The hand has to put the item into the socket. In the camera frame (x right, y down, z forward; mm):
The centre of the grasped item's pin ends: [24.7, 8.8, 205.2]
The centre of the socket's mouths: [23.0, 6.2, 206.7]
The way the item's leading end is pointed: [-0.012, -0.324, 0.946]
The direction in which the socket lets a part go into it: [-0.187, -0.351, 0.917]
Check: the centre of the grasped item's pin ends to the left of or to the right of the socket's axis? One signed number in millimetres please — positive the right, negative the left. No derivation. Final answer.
1
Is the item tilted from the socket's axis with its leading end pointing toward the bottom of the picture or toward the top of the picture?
down
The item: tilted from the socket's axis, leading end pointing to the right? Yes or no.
yes
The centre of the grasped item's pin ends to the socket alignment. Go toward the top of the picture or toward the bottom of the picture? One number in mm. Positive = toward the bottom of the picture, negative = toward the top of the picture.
-2
